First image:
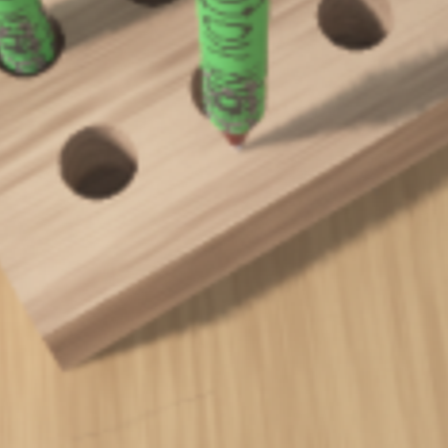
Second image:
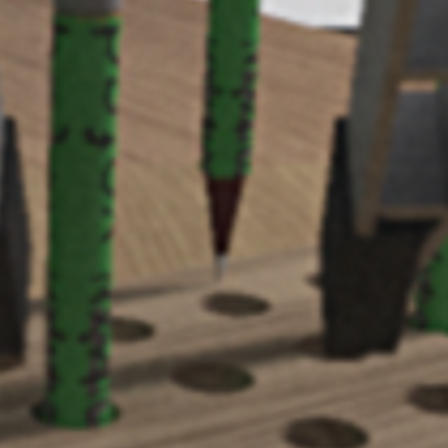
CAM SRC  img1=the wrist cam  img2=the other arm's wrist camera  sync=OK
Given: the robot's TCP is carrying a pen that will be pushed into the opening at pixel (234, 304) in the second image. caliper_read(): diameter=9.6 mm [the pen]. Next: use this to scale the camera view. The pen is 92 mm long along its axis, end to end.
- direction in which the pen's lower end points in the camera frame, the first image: [0.01, 0.37, 0.93]
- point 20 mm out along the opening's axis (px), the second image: (240, 196)
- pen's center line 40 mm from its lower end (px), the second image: (230, 70)
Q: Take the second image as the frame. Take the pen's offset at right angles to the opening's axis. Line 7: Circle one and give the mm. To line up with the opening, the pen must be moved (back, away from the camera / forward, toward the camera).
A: Forward, toward the camera, 11.2 mm
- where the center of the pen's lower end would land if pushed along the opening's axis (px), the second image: (219, 284)
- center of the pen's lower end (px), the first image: (236, 149)
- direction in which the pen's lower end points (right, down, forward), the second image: [-0.04, 0.91, 0.41]
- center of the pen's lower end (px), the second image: (219, 281)
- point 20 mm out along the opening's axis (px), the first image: (228, 41)
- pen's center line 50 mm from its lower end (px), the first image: (233, 29)
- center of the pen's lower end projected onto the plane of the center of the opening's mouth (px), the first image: (236, 150)
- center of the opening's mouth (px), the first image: (229, 87)
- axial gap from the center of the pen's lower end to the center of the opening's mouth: 0.5 mm
